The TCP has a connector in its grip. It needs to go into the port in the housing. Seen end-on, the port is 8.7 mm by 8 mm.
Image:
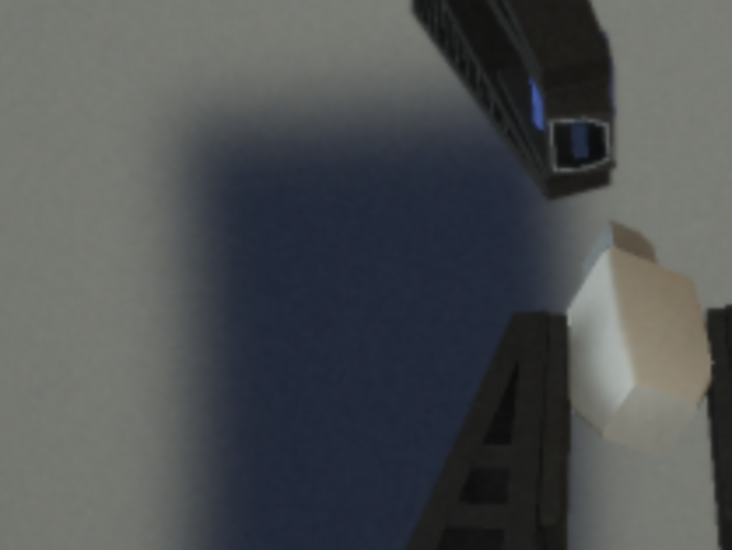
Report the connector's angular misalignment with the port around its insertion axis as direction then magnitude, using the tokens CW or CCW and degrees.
CW 31
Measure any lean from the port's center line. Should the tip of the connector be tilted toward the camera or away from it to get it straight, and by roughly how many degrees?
Toward the camera, 11°
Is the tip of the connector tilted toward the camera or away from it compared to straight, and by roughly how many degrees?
Away from the camera, 11°
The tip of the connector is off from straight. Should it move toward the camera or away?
toward
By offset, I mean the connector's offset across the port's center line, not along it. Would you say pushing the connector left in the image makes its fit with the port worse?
No
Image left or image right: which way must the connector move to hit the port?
Image left
